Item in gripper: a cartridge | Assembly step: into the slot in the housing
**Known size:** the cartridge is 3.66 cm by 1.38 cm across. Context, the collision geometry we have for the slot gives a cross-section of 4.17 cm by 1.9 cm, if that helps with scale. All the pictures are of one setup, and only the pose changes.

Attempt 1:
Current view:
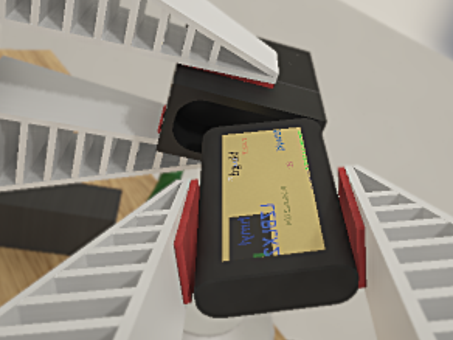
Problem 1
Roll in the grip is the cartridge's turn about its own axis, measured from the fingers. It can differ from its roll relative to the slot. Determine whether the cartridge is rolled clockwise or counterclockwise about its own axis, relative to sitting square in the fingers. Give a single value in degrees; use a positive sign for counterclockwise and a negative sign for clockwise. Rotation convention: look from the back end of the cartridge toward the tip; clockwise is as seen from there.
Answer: 0

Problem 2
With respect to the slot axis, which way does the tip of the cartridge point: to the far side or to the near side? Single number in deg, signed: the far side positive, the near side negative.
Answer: -2

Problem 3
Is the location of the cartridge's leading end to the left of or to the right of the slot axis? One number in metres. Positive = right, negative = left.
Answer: 0.006

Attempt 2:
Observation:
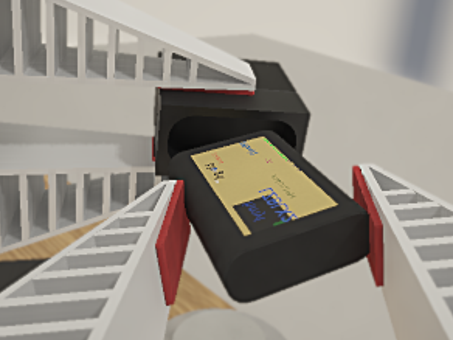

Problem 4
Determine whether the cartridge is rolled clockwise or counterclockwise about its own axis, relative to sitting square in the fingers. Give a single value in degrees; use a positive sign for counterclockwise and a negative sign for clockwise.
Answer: 2

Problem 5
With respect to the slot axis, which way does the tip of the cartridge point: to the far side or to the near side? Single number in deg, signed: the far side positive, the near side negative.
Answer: 4

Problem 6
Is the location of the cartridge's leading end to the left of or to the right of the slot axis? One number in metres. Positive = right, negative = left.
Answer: -0.004

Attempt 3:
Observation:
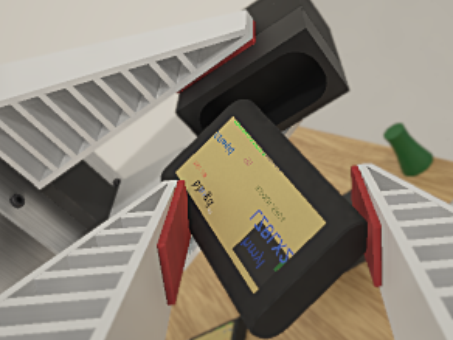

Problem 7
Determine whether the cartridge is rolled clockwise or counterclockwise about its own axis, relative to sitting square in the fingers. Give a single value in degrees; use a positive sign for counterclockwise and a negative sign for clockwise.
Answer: 30

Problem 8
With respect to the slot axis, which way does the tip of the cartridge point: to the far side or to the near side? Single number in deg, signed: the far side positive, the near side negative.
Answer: -2

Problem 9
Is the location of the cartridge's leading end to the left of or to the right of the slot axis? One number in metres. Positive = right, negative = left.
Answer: -0.015
